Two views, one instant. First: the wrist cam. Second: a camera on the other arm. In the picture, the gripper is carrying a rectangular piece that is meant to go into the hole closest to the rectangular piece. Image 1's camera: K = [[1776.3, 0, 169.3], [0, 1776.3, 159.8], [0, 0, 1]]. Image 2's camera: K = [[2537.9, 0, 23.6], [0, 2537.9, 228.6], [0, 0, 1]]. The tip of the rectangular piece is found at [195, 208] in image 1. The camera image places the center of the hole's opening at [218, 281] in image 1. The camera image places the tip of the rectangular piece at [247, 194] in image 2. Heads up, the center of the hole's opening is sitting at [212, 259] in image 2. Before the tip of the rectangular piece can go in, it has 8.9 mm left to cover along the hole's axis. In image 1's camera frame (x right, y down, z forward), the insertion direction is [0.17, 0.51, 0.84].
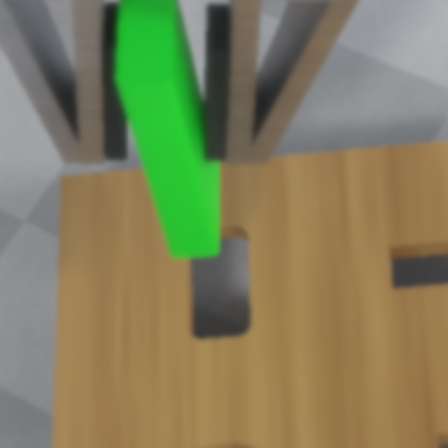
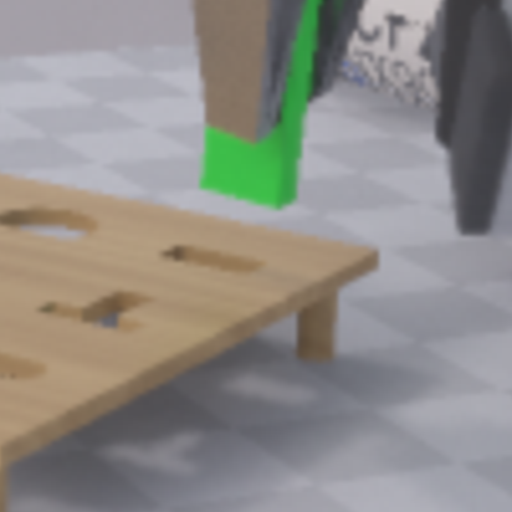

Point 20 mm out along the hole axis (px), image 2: [220, 103]
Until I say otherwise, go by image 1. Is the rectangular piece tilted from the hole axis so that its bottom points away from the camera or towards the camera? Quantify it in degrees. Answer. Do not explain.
Towards, 3°
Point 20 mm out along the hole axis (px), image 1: [188, 186]
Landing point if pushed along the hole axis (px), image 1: [208, 249]
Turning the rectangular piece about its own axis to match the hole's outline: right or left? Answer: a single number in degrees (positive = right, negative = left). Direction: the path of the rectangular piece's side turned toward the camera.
+1
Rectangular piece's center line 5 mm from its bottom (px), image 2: [251, 155]
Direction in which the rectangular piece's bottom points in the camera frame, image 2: [-0.08, 0.94, 0.32]
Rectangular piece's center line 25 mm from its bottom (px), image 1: [153, 58]
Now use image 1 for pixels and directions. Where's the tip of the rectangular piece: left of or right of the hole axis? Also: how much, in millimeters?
Left, 0.1 mm
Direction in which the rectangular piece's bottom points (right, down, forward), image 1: [0.16, 0.56, 0.81]
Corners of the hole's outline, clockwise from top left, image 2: [154, 255], [180, 244], [270, 262], [245, 275]
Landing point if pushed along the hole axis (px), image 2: [243, 263]
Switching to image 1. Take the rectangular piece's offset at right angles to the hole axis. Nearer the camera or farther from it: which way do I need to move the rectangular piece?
Nearer the camera.
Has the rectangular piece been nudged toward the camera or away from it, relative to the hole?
Away from it
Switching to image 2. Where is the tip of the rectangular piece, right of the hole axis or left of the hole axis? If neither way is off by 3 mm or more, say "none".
Right
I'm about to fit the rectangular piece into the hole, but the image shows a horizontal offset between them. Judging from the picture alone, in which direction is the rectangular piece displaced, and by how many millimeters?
Right, 3.9 mm.
